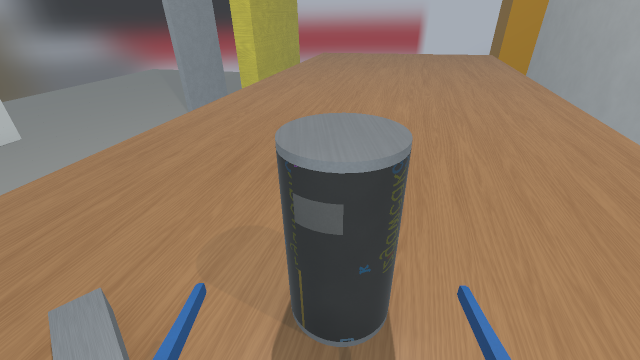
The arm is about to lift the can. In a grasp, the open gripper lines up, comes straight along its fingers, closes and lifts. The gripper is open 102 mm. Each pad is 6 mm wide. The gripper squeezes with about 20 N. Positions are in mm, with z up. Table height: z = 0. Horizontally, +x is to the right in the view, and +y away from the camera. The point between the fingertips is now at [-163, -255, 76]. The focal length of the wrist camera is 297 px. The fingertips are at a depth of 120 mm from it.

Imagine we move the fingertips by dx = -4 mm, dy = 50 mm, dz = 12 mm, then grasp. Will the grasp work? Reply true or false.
true

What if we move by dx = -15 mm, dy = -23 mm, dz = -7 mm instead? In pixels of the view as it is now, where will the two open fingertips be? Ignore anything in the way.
[145, 353] and [436, 358]

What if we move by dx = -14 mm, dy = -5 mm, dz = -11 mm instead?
[173, 314] and [422, 317]

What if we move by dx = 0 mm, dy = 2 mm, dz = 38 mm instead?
[184, 207] and [479, 207]

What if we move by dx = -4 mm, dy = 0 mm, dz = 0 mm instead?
[196, 287] and [448, 289]

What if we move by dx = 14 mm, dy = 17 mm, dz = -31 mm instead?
[256, 303] and [460, 305]

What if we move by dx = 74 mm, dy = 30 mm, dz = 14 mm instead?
[377, 213] and [600, 213]

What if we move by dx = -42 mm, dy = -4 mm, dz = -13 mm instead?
[108, 316] and [351, 319]
